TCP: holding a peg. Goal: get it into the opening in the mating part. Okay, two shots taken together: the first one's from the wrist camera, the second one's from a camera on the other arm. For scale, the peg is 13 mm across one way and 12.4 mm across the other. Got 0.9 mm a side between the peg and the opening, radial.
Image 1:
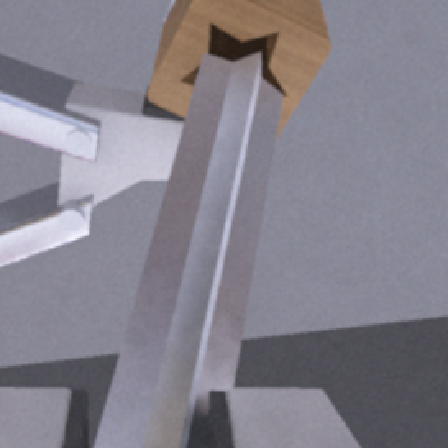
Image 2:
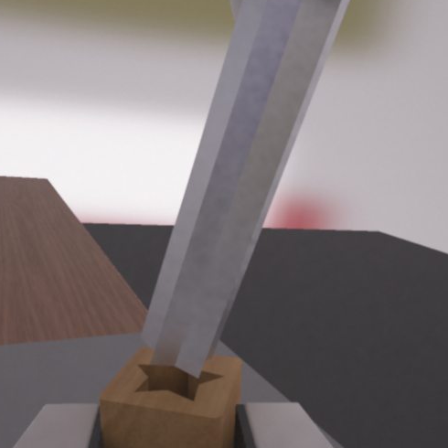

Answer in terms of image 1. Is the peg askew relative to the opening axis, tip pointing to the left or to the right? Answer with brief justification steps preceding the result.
Tip at x=236, y=83
50 mm back along its center line: x=167, y=384
If it were straight, that would be at x=232, y=297
The difference has a component of 66.7 px to the left
At about 10.1 px/mm, that's 66.7 / 10.1 = 6.6 mm
Its tail end leans asin(6.6 / 50) = 8° that way, so its tip points to the right
Final answer: Right

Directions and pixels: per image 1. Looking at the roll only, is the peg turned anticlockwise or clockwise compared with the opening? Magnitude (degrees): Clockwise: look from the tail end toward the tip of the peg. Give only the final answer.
Anticlockwise, 15 degrees

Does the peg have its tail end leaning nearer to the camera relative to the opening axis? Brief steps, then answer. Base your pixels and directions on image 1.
Tip at x=236, y=83
50 mm back along its center line: x=167, y=384
If it were straight, that would be at x=232, y=297
The difference has a component of 104.4 px further from the camera
At about 7.71 px/mm, that's 104.4 / 7.71 = 13.5 mm
Its tail end leans asin(13.5 / 50) = 16° that way, so its tip points nearer to the camera
Final answer: No
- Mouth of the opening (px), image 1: x=236, y=72
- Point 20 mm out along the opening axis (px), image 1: x=235, y=132
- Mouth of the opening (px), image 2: x=175, y=376
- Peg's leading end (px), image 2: x=175, y=354
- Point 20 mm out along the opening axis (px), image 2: x=175, y=264
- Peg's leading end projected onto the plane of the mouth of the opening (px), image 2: x=175, y=376
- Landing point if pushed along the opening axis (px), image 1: x=236, y=72

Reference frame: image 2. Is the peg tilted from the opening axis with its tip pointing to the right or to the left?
Left

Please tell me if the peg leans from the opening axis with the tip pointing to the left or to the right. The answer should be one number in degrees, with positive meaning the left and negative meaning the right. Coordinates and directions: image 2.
17
